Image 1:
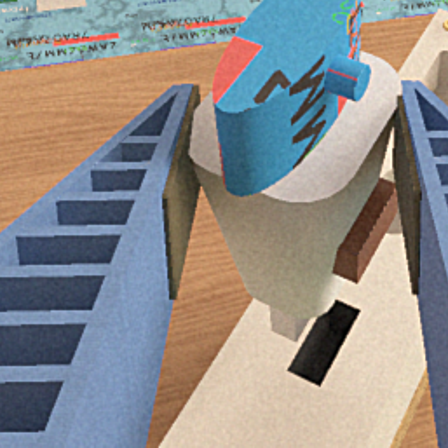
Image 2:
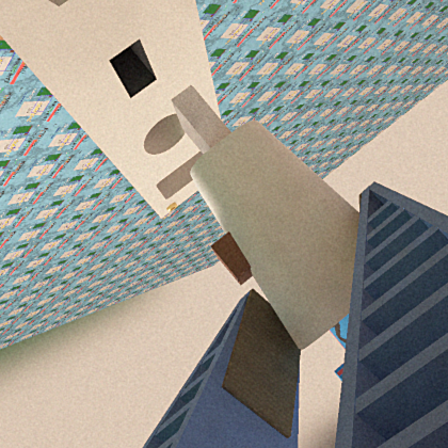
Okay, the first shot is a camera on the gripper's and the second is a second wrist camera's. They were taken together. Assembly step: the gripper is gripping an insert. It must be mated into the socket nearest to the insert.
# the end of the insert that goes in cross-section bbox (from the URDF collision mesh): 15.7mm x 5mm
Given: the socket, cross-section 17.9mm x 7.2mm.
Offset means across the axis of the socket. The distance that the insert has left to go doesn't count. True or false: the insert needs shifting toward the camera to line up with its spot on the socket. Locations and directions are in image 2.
False

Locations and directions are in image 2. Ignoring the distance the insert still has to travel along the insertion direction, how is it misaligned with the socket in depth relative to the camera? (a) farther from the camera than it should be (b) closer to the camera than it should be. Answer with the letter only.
b

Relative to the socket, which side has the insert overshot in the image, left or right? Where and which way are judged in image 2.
Right

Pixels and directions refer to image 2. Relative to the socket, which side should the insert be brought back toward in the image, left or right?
Left

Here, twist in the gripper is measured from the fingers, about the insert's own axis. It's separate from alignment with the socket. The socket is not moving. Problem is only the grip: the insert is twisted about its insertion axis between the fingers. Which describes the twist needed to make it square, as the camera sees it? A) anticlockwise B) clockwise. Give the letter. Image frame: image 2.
A
